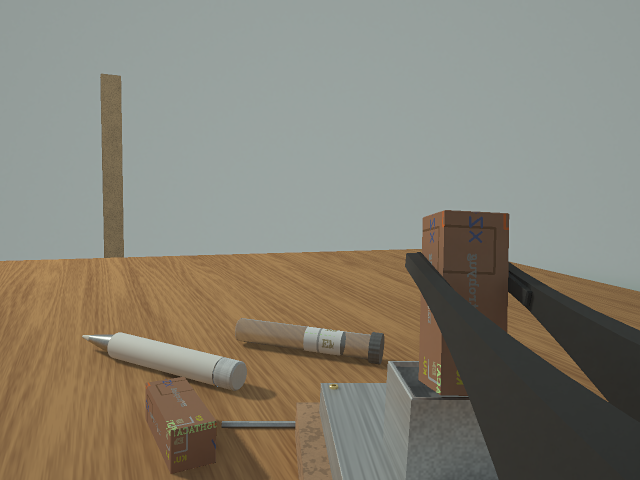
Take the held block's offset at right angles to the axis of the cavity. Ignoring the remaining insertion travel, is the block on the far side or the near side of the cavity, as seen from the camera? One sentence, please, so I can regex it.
It is on the near side.

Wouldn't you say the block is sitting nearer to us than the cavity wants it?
Yes

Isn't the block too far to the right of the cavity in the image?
Yes

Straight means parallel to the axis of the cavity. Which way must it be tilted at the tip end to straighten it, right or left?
left

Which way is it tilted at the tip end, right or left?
right

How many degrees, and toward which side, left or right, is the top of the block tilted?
3 degrees, left

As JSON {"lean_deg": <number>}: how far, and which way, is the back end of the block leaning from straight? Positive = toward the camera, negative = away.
{"lean_deg": -11}

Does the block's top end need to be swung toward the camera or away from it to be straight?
The top end needs to be swung toward the camera.
